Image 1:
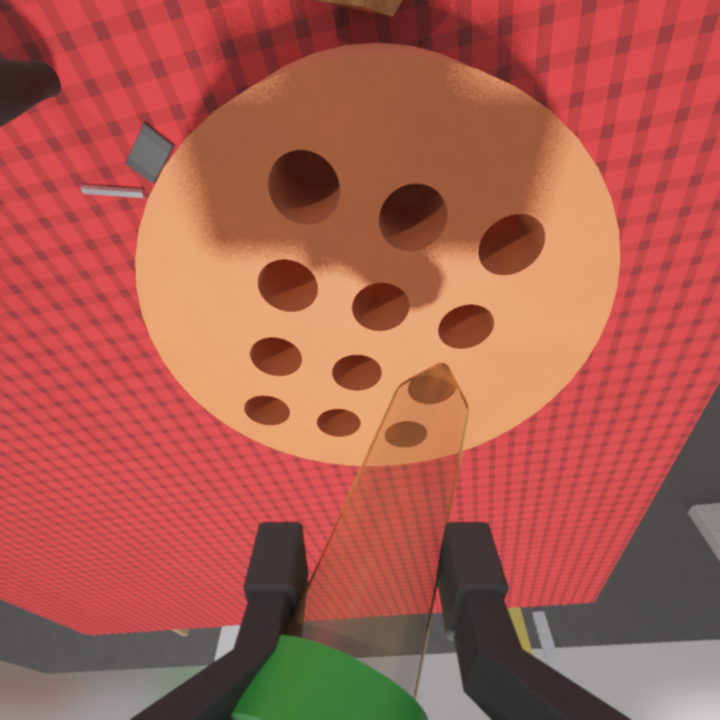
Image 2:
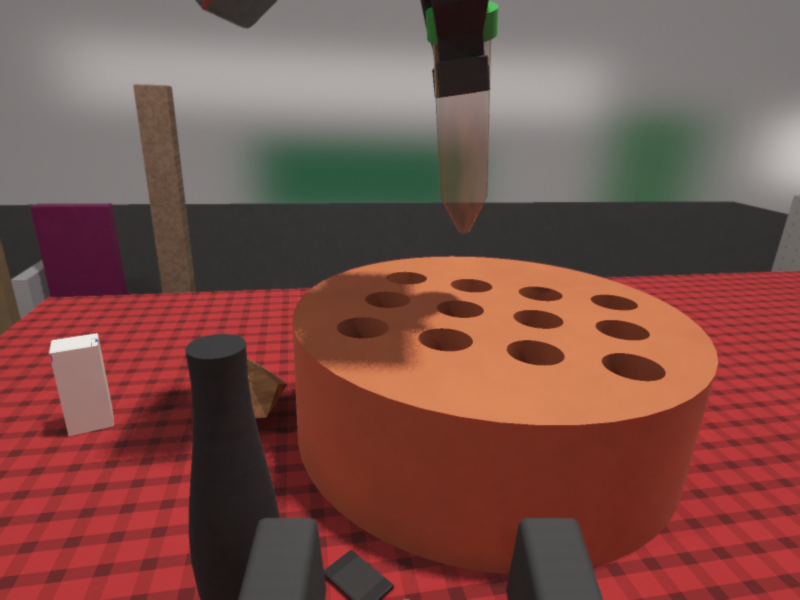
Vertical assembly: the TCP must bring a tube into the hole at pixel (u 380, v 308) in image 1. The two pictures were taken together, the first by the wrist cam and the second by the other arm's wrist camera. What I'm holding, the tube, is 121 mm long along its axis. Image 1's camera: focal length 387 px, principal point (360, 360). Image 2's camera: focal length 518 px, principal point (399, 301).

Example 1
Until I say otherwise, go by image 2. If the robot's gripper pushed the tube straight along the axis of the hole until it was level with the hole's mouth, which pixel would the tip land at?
(459, 295)
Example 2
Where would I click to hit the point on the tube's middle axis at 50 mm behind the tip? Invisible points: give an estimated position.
(463, 153)
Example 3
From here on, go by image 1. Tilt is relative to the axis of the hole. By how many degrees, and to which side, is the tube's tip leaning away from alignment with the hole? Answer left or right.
18 degrees, right
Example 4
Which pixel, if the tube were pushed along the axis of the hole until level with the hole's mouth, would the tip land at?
(428, 310)
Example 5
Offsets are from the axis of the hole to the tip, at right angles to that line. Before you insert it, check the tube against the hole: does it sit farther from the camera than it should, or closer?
Farther
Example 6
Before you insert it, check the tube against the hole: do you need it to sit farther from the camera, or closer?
Closer
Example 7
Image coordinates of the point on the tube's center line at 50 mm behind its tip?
(413, 458)
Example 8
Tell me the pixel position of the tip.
(441, 369)
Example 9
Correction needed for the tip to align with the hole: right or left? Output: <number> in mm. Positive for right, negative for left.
-22.7
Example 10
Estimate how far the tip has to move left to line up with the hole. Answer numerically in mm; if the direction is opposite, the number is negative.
+22.7
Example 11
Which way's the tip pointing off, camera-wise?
Away from the camera.
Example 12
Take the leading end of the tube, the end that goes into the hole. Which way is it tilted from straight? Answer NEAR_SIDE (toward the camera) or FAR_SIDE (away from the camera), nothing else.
FAR_SIDE
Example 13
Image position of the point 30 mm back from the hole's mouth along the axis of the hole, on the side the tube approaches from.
(383, 347)
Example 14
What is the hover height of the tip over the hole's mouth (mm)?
42.5 mm
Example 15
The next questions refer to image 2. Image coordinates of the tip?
(464, 230)
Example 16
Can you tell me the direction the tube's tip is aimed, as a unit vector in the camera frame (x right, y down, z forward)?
[0.09, 0.76, 0.65]
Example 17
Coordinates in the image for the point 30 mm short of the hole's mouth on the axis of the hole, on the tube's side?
(463, 260)
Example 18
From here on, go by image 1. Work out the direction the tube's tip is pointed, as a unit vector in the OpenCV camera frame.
[0.34, -0.53, 0.78]
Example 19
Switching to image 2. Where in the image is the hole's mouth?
(460, 308)
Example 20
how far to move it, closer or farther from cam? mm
closer, 23.5 mm
